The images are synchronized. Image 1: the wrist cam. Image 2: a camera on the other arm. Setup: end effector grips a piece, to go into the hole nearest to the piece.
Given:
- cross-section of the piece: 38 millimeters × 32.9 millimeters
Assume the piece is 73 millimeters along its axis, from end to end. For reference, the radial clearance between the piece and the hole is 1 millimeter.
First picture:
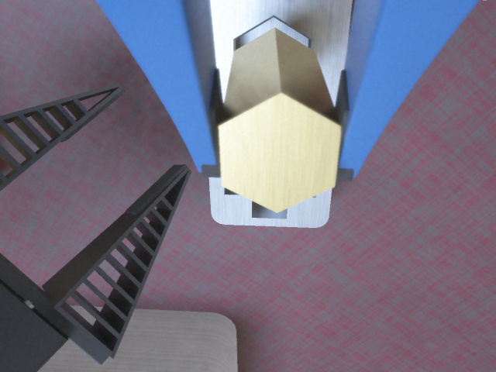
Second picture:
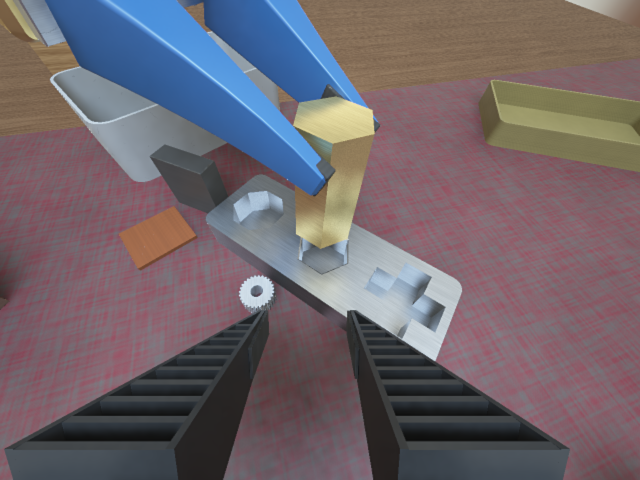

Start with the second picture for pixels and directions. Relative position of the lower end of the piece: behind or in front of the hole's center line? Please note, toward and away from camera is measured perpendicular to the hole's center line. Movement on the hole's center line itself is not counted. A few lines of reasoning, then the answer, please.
The second picture: tip at (322, 224), hole at (323, 248)
The first picture: tip at (273, 74), hole at (272, 62)
Let g be the gap along the axis, d the offset away from the second picture's camera, and s the offset to the right in the second picture
s ≈ -2.1 mm
In the second picture it looks 15.7 mm out along the axis: 0.52 g + 0.85 d + 0.01 s = 15.7
In the first picture it looks 4.6 mm out along the axis: 0.29 g - 0.53 d + 0.8 s = 4.6
Solving: g = 26.2 mm, d = 2.5 mm
So: Behind
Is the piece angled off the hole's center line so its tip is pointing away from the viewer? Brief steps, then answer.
Tip at (322, 224)
50 mm back along its center line: (329, 161)
If it were straight, that would be at (327, 163)
The difference has a component of 2.3 px away from the viewer
At about 1.33 px/mm, that's 2.3 / 1.33 = 1.7 mm
Its back end leans asin(1.7 / 50) = 2° that way, so its tip points toward the viewer
So: No
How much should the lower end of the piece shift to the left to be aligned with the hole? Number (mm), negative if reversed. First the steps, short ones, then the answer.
Tip at (322, 224), hole at (323, 248)
Gap along the axis ≈ 26.2 mm
Pushed straight in, it lands at (321, 246)
Its miss has a component of 2.8 px to the left
Scale that way ≈ 1.34 px/mm
Offset = 2.8 / 1.34 = 2.1 mm
So: -2.1
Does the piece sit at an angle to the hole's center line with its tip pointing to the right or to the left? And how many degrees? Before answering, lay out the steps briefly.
Tip at (322, 224)
50 mm back along its center line: (329, 161)
If it were straight, that would be at (327, 163)
The difference has a component of 2.5 px to the right
At about 2.02 px/mm, that's 2.5 / 2.02 = 1.2 mm
Its back end leans asin(1.2 / 50) = 1° that way, so its tip points to the left
So: 1° left
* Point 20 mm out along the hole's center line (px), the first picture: (271, 76)
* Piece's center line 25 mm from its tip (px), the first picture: (275, 96)
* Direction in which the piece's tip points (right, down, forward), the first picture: [0.03, -0.53, 0.85]
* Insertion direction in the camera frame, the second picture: [-0.03, 0.55, 0.83]
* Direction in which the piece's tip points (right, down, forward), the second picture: [-0.06, 0.58, 0.81]
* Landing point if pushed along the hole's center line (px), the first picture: (274, 56)
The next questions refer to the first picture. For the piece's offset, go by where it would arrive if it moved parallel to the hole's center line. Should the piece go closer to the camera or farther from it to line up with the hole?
Farther
